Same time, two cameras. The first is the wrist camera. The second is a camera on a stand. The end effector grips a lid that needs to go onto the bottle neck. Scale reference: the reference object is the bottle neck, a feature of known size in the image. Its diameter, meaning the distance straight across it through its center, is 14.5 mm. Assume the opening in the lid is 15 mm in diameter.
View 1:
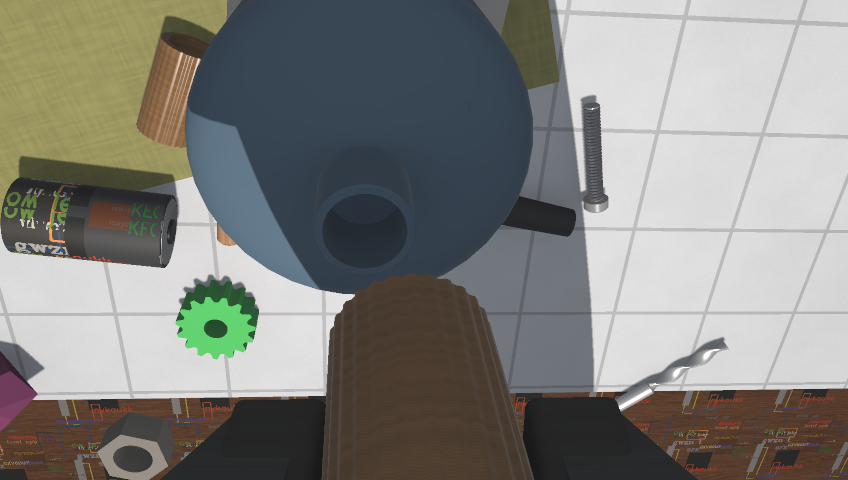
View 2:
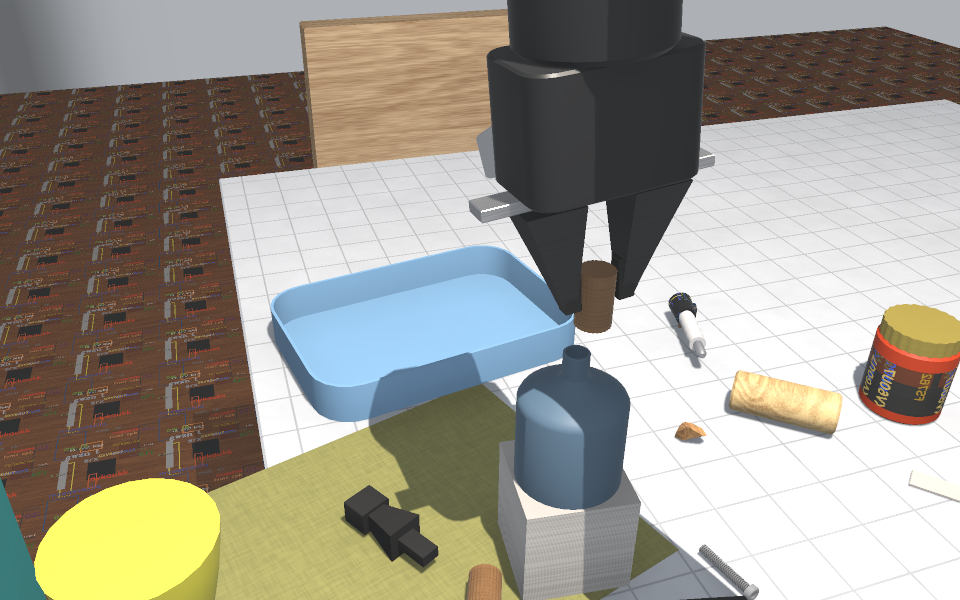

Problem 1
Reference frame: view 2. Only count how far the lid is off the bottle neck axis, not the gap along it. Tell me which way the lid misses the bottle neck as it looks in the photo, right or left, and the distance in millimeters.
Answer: Right, 6.6 millimeters
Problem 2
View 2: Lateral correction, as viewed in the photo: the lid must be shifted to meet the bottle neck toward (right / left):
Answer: Left
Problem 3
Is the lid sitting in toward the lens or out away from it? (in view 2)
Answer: in
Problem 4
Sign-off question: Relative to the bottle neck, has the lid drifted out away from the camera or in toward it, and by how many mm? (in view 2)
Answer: In toward the camera, 1.3 mm
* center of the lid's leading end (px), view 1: (410, 341)
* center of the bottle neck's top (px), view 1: (365, 232)
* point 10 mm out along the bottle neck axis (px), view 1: (365, 270)
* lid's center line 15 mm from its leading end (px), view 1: (421, 435)
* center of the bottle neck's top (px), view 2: (576, 352)
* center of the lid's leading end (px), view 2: (592, 323)
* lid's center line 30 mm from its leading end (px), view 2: (597, 270)
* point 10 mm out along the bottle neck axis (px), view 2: (578, 336)
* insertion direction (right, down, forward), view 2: [-0.01, 0.86, 0.51]
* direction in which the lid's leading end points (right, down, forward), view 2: [-0.01, 0.86, 0.50]
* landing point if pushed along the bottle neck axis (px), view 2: (589, 354)
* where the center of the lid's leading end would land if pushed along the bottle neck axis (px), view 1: (401, 258)
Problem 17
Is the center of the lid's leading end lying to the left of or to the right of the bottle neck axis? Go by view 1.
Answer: right
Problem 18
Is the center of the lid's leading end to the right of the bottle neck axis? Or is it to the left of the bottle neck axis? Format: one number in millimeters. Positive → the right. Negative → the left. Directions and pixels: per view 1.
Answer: 4.9
